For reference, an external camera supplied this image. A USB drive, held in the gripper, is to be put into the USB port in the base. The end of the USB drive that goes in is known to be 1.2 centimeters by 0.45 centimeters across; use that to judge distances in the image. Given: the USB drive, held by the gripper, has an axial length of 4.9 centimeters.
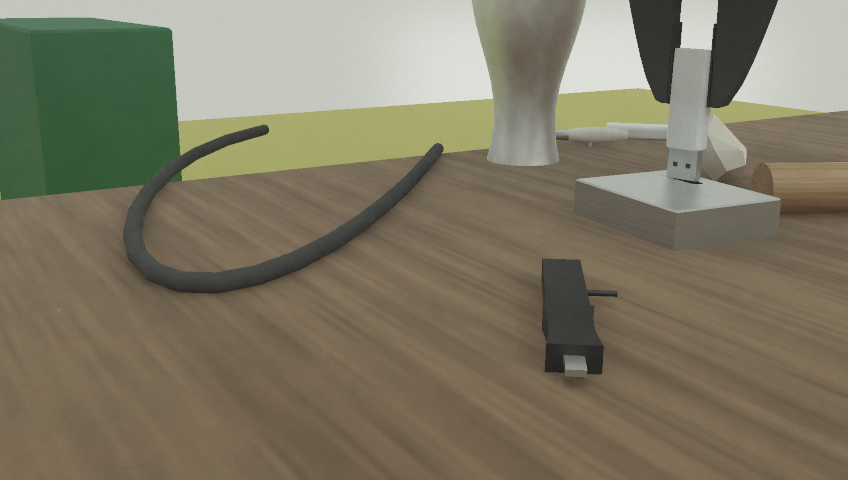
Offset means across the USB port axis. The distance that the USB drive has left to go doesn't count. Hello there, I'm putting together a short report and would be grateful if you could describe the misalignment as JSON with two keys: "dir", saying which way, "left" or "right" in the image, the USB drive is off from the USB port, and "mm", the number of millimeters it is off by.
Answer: {"dir": "left", "mm": 2}

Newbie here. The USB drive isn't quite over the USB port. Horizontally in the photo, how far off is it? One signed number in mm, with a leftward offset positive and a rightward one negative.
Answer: +2 mm
